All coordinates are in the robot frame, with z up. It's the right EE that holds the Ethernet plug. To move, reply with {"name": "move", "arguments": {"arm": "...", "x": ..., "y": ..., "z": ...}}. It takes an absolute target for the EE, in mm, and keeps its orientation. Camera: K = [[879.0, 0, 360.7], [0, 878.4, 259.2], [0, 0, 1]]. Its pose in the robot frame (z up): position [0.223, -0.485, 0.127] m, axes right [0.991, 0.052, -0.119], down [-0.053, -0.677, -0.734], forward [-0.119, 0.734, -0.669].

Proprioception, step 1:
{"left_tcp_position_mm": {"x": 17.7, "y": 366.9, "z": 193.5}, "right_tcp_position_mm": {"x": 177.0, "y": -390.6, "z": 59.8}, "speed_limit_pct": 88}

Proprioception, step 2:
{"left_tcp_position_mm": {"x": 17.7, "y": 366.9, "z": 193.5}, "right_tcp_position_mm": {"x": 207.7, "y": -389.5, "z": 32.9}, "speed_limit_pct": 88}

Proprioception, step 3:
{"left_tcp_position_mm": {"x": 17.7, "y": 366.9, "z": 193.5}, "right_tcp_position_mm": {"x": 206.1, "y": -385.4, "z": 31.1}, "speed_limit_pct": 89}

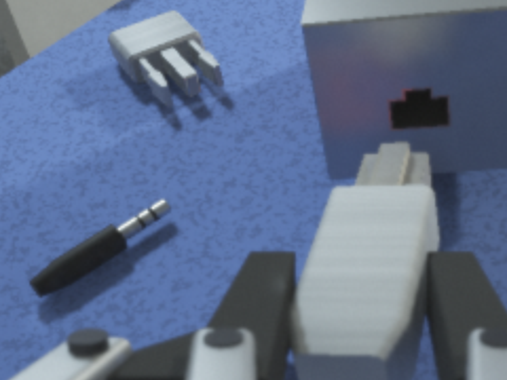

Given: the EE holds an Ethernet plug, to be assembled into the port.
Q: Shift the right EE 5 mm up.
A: {"name": "move", "arguments": {"arm": "right", "x": 206.1, "y": -385.4, "z": 36.1}}
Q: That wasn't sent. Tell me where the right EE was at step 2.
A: {"x": 207.7, "y": -389.5, "z": 32.9}
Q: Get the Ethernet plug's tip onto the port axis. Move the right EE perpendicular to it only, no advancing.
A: {"name": "move", "arguments": {"arm": "right", "x": 209.5, "y": -385.4, "z": 26.8}}
